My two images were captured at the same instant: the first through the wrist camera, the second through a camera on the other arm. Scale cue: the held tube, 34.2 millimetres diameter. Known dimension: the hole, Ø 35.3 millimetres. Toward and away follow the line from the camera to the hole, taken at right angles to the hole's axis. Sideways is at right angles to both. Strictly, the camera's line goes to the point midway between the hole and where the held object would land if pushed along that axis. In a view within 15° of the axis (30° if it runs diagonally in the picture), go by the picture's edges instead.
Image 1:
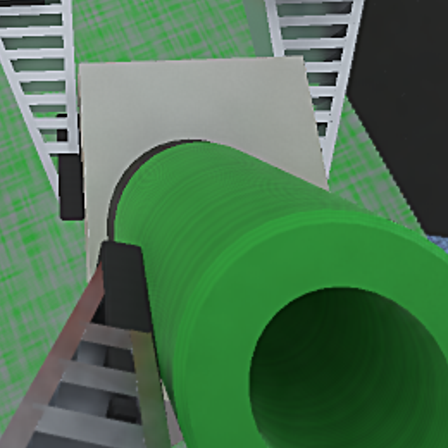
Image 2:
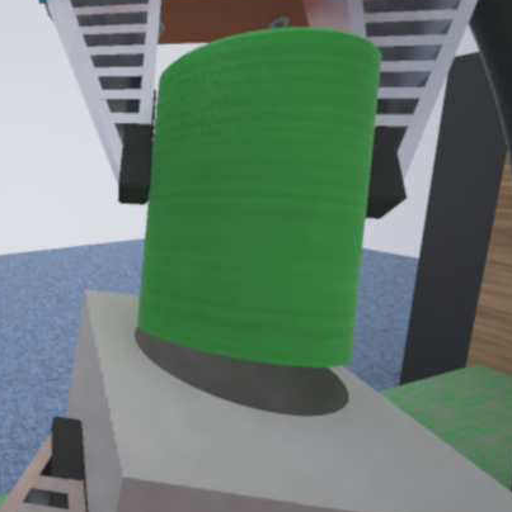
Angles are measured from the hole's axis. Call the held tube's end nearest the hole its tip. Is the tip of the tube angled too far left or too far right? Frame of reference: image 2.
Too far right
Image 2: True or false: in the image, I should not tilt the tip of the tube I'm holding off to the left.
False
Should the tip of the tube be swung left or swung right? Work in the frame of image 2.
It should be swung left.
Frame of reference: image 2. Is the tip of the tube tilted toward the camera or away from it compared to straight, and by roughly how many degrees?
Toward the camera, 10°
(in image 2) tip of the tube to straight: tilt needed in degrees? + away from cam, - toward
+10°
